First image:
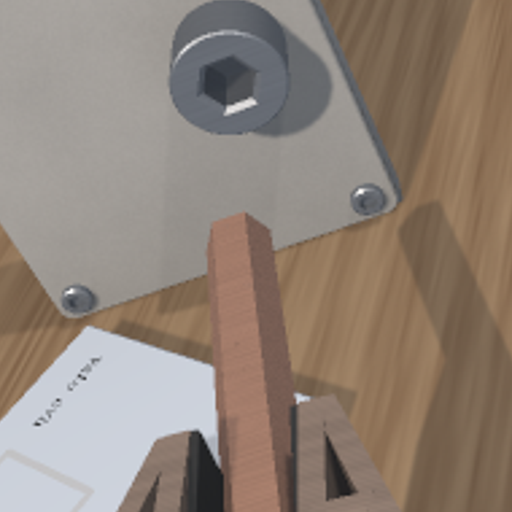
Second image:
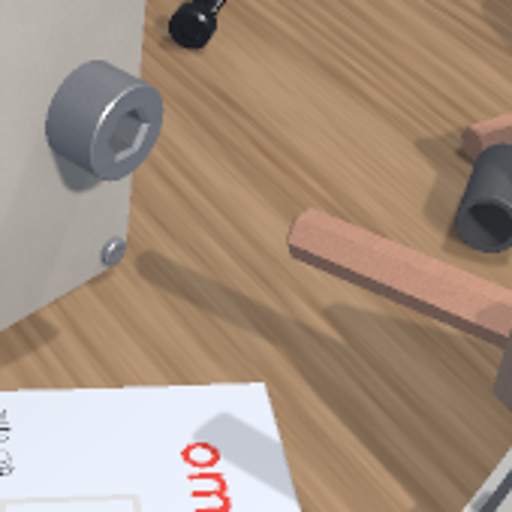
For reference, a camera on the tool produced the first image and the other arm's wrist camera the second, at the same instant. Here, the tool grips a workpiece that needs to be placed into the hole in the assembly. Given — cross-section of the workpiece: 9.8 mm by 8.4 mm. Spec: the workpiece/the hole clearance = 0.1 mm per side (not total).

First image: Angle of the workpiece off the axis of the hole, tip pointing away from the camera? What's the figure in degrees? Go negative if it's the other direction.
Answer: 5
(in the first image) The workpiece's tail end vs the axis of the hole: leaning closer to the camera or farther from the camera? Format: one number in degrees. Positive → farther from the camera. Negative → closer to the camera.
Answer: -5
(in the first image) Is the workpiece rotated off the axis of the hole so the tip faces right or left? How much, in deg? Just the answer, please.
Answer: left, 3°
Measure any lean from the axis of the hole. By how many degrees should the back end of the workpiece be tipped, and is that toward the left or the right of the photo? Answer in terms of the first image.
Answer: 3°, toward the left.
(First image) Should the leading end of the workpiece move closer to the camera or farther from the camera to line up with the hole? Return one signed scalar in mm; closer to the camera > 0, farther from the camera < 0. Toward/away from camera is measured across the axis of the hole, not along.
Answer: 1.0
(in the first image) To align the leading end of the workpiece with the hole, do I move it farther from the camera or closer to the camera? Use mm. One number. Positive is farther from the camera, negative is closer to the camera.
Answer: -1.0
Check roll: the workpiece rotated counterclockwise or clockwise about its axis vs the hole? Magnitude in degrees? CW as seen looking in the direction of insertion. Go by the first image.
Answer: clockwise, 4°
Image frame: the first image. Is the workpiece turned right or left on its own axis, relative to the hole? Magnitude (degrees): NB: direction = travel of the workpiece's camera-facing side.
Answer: right, 4°
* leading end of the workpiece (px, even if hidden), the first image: (238, 238)
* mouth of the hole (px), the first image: (229, 85)
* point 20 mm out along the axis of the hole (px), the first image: (228, 149)
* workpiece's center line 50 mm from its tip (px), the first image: (264, 491)
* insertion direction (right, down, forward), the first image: [0.00, -0.54, 0.84]
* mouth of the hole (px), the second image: (128, 133)
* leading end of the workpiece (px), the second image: (298, 231)
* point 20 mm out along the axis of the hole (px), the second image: (206, 176)
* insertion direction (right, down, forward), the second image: [-0.72, -0.42, 0.56]
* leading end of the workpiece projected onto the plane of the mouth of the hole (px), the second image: (131, 138)
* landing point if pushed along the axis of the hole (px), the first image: (237, 90)
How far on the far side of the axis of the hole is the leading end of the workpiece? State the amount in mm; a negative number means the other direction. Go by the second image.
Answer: 1.7
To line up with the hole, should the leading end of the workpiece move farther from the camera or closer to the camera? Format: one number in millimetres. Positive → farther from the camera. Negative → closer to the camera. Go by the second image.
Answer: -1.7
